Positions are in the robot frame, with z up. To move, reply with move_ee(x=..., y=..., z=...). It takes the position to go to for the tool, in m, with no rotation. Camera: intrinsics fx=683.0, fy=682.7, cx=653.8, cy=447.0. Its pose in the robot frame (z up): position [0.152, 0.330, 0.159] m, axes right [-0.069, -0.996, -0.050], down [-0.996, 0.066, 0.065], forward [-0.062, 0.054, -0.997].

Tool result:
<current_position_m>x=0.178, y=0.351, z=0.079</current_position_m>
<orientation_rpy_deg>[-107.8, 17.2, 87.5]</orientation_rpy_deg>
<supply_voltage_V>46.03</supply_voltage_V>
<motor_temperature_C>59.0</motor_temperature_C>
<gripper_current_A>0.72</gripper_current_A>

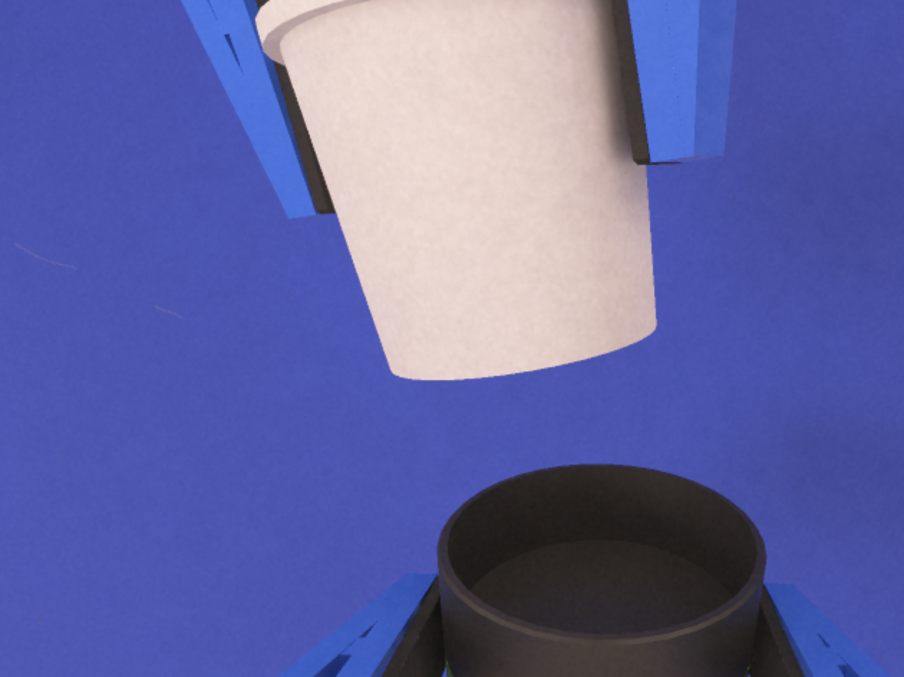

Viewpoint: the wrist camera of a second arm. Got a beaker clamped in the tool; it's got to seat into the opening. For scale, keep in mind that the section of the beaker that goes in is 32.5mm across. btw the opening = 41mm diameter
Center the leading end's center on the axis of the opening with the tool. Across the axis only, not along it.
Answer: move_ee(x=0.175, y=0.340, z=0.081)
